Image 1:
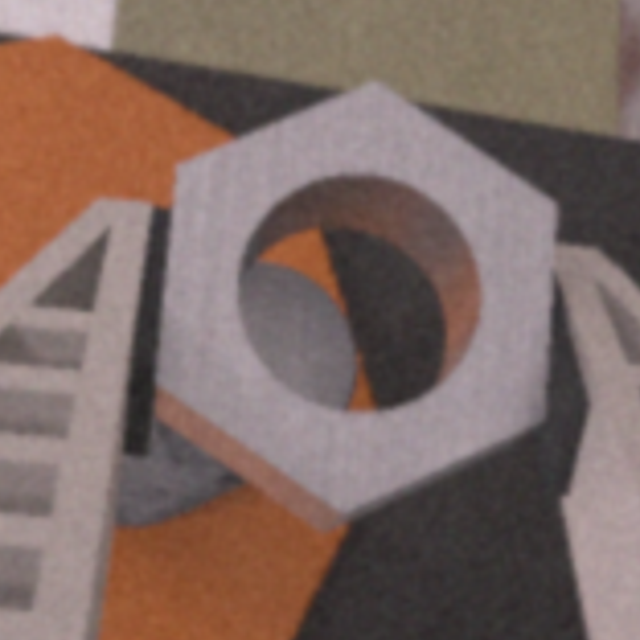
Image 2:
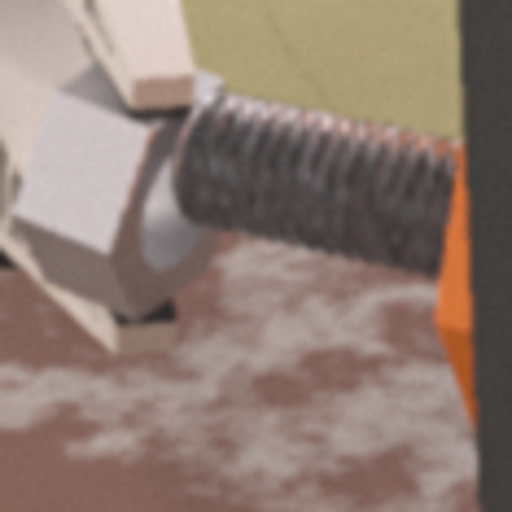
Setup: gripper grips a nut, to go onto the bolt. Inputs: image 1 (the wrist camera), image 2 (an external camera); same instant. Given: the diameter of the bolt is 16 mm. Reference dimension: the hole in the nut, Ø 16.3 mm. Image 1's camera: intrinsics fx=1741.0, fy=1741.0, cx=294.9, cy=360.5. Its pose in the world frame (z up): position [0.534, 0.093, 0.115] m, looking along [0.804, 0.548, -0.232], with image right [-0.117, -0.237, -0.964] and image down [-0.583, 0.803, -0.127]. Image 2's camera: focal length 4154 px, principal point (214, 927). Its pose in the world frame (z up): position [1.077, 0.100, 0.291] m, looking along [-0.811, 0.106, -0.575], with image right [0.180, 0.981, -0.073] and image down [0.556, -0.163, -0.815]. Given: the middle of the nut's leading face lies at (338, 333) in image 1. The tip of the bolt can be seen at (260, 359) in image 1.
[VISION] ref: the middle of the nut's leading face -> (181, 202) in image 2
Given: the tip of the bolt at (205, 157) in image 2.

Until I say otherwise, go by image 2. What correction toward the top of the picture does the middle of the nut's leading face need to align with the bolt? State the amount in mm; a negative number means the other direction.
6
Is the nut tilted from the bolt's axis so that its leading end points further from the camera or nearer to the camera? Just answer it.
further
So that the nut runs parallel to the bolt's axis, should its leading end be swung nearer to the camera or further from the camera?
nearer
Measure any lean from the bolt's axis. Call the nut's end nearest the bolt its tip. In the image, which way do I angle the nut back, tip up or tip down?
Tip up
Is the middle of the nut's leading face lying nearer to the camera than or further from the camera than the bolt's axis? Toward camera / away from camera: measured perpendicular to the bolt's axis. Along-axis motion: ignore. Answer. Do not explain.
further
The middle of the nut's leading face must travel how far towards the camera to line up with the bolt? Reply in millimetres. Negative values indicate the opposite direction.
1
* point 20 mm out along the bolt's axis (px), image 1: (334, 304)
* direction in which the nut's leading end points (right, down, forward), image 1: [-0.08, 0.19, 0.98]
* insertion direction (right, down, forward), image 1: [-0.25, 0.17, 0.95]
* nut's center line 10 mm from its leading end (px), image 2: (110, 173)
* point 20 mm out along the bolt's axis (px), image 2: (64, 127)
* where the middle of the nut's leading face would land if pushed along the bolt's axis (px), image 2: (198, 205)
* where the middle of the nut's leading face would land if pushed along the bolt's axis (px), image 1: (329, 339)
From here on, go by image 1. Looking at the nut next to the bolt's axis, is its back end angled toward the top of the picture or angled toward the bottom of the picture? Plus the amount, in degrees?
up, 1°
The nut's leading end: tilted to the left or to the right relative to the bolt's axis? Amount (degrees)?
right, 10°
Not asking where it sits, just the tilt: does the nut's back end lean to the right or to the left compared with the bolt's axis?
left
